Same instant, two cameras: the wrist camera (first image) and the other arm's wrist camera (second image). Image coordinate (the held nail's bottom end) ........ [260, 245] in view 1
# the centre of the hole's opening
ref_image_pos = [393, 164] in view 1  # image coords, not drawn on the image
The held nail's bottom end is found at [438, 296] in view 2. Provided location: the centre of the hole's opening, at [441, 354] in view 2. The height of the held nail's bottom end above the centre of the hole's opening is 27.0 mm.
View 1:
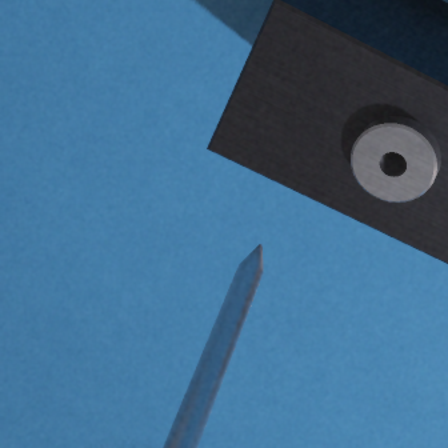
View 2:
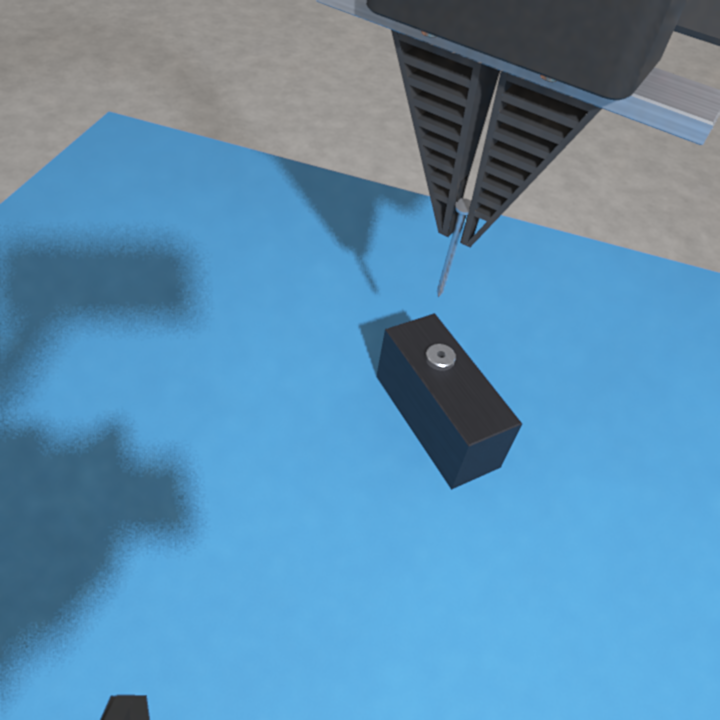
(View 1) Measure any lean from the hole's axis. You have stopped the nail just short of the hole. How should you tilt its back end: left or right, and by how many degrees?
Left, 5°

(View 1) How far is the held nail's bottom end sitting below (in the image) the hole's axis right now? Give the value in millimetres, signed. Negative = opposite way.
-2.1

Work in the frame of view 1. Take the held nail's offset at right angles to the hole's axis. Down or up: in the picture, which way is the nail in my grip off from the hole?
up

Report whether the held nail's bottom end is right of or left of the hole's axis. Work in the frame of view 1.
left

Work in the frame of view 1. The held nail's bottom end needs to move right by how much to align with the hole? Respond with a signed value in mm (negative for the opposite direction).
+8.4

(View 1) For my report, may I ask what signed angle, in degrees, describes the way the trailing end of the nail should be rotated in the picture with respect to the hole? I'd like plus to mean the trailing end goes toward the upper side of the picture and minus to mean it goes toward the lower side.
+11°

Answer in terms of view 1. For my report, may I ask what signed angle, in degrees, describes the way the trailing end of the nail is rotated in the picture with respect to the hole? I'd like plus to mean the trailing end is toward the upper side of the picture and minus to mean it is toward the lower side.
-11°

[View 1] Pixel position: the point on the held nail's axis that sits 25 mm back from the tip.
[189, 425]

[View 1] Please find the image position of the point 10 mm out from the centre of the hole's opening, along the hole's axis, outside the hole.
[374, 195]

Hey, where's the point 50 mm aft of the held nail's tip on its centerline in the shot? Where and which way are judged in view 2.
[463, 212]

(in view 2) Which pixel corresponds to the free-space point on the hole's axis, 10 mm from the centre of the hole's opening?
[445, 338]

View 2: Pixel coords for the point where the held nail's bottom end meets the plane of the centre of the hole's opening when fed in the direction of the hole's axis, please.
[426, 342]

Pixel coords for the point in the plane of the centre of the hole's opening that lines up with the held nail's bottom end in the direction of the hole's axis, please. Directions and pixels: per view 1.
[332, 150]
